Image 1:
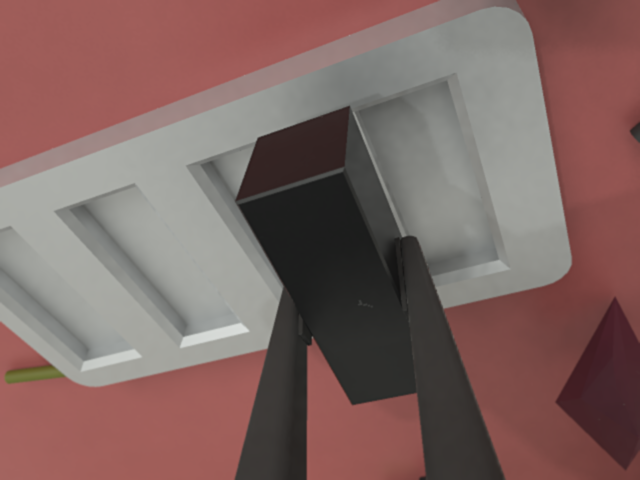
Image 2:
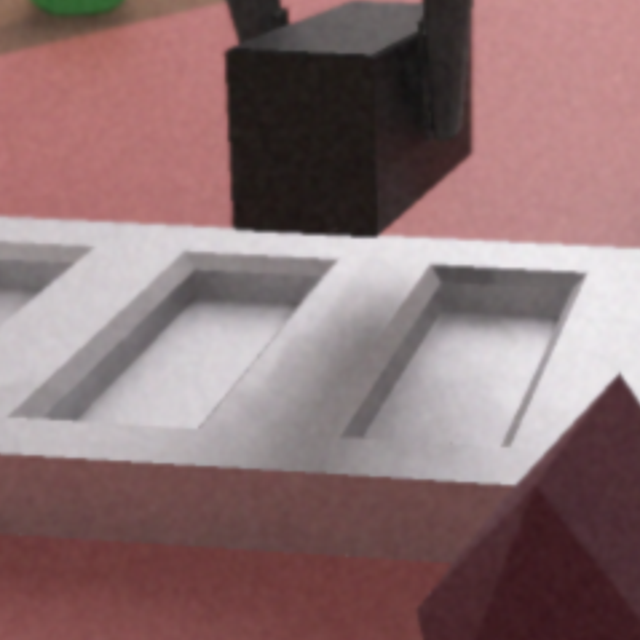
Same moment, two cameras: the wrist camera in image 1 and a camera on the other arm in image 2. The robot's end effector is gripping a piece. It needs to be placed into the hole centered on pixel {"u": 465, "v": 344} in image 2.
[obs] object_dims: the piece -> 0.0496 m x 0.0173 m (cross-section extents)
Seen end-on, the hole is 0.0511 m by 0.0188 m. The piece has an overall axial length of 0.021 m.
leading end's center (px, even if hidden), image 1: [352, 231]
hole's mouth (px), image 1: [435, 198]
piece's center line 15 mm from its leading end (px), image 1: [350, 281]
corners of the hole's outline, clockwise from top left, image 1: [354, 117], [448, 85], [500, 265], [425, 284]
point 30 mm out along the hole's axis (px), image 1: [452, 302]
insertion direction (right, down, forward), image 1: [0.04, -0.68, 0.74]
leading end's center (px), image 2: [364, 190]
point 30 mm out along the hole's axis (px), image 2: [456, 116]
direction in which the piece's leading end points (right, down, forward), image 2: [-0.03, 0.96, 0.28]
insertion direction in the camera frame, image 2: [-0.02, 0.92, 0.38]
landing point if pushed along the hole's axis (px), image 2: [371, 305]
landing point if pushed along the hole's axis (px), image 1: [352, 181]
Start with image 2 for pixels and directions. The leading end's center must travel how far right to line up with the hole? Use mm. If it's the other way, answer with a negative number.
11.7
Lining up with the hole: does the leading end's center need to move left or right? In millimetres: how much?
11.7 mm right
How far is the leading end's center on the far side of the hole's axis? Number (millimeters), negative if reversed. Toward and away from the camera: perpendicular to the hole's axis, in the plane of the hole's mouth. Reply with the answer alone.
14.6
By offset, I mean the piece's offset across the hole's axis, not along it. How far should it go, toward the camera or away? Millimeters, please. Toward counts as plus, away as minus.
+14.6 mm
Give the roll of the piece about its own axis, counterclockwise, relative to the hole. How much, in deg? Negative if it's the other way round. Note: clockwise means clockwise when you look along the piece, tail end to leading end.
0
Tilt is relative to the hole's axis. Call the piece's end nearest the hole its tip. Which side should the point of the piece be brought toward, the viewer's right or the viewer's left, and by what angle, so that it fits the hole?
The viewer's right, 2°
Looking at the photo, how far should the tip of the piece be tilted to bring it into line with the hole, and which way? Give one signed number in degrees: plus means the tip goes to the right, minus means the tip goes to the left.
2°
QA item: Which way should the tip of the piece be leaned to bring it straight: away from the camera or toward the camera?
The tip should be leaned 6° away from the camera.
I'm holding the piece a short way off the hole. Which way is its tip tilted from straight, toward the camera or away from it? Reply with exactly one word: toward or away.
toward
